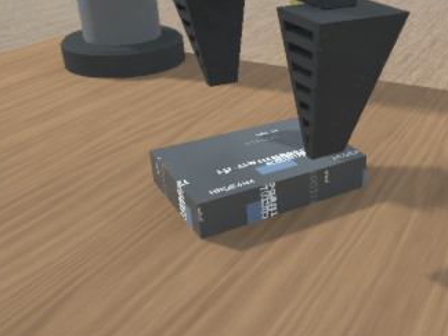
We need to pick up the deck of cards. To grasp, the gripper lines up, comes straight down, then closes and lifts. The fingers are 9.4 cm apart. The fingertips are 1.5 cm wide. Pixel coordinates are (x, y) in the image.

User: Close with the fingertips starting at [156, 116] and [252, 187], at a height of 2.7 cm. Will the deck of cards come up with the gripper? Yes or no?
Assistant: No
